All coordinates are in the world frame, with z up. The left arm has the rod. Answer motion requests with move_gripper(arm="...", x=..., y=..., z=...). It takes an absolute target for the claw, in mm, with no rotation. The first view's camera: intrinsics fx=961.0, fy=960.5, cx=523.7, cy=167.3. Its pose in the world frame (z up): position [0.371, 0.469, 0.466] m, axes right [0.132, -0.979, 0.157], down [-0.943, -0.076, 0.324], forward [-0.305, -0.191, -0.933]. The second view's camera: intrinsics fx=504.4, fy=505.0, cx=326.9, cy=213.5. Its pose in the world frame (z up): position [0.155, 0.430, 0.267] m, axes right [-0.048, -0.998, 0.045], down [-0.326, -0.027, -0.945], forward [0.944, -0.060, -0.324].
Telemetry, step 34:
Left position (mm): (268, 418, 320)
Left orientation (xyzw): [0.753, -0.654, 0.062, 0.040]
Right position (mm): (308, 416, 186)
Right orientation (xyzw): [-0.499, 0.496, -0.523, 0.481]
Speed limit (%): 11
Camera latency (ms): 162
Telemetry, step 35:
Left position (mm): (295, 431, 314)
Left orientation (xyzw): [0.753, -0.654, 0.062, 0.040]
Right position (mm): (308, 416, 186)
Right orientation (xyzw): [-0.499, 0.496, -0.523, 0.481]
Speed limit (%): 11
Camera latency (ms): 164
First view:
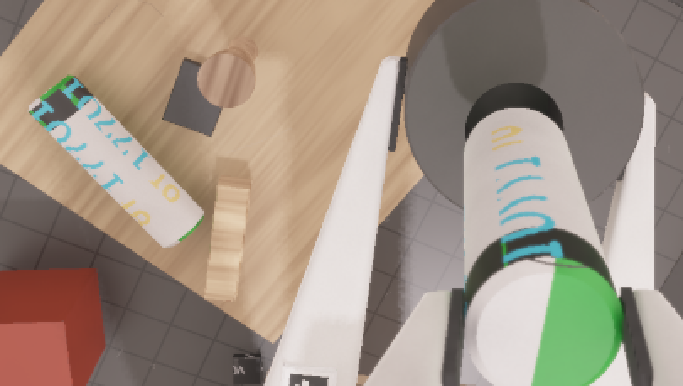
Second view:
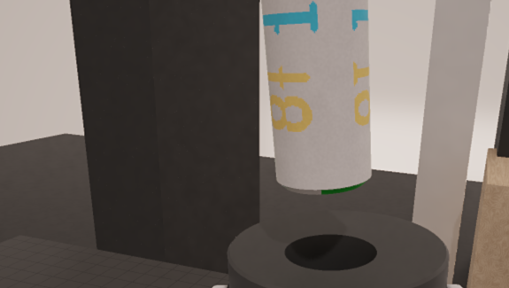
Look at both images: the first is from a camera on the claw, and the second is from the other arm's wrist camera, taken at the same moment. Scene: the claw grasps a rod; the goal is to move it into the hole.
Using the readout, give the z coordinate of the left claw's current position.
314 mm
